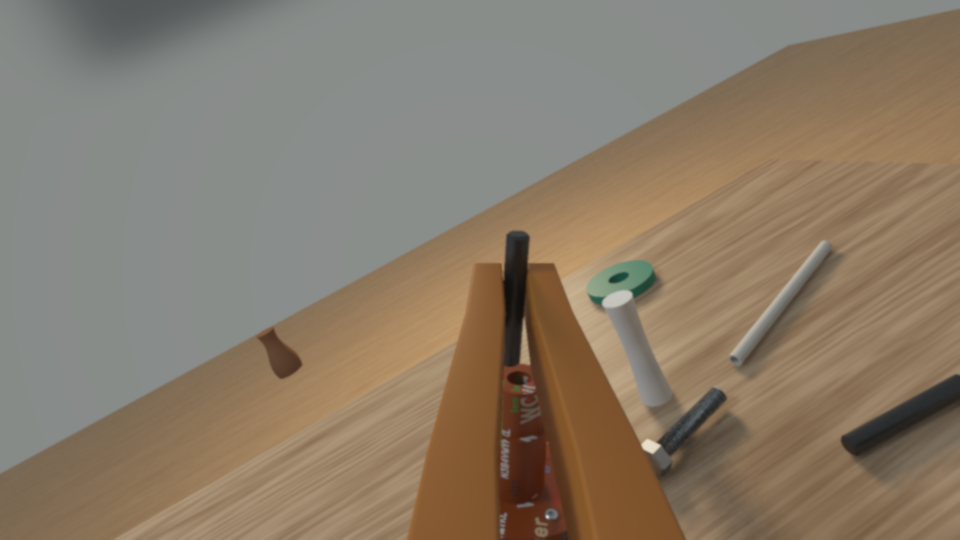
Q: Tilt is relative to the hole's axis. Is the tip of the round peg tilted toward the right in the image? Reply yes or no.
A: no

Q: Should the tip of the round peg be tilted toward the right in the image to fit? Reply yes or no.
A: yes

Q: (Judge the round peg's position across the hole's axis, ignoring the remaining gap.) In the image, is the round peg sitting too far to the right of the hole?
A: No
